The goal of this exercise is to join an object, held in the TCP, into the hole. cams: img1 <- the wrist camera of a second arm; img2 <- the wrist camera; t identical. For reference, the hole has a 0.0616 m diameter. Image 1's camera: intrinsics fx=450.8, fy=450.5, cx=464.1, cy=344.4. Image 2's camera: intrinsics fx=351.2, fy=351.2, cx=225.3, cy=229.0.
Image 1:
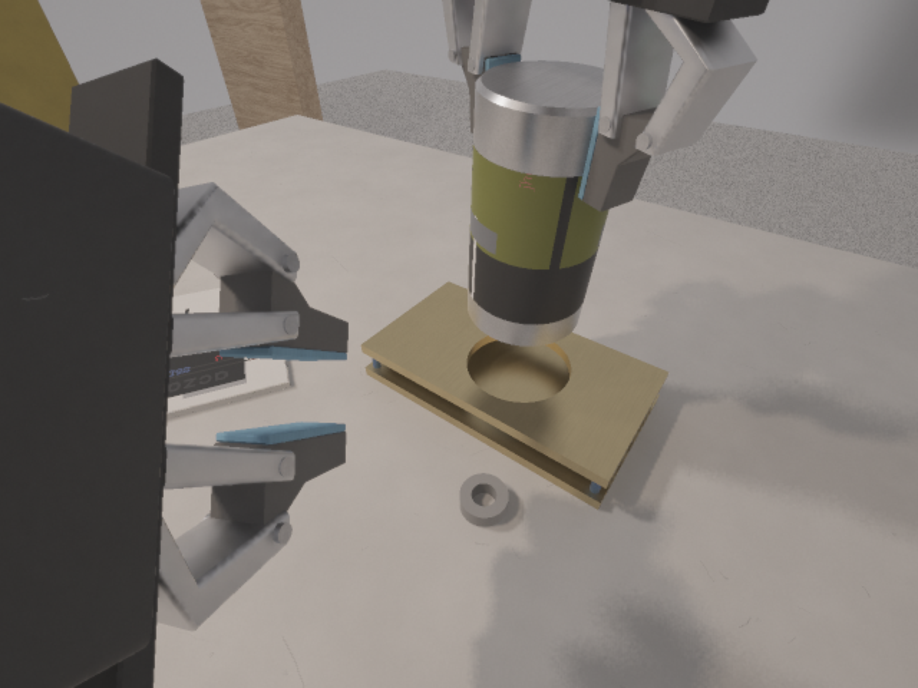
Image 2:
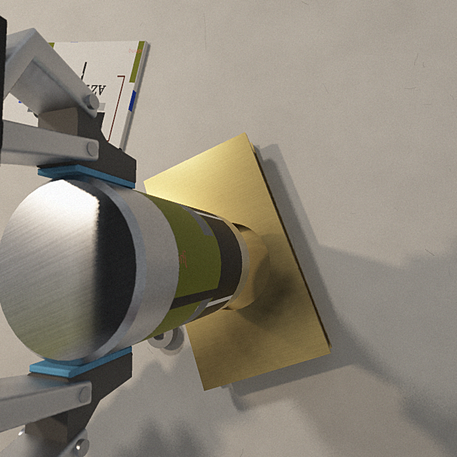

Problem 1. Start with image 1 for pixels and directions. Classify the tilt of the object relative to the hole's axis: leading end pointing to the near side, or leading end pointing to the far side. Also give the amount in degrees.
4° to the far side

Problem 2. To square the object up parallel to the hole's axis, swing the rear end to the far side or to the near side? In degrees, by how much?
4° to the far side

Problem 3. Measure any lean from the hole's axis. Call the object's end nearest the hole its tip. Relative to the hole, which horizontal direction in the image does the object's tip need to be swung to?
Right

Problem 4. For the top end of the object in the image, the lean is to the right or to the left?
right

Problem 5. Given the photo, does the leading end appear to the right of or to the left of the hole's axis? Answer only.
left

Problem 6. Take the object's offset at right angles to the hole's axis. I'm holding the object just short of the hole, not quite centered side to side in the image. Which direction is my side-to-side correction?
Rightward.

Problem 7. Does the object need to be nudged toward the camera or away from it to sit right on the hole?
Away from it

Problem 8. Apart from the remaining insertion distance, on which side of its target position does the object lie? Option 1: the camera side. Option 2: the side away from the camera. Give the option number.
1
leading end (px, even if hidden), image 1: x=522, y=309
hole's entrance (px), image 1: x=518, y=363
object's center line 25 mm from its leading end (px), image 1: x=528, y=270
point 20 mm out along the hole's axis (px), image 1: x=521, y=337
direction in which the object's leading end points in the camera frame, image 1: [-0.02, 0.70, 0.71]
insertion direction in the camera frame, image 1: [0.00, 0.75, 0.66]
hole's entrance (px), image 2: x=226, y=265
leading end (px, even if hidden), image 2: x=203, y=262
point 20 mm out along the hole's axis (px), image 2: x=217, y=264
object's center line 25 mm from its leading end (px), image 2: x=184, y=263
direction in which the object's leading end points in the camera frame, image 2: [0.34, 0.07, 0.94]
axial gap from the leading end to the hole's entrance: 40.4 mm
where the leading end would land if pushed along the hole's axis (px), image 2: x=224, y=265
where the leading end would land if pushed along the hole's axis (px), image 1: x=516, y=364
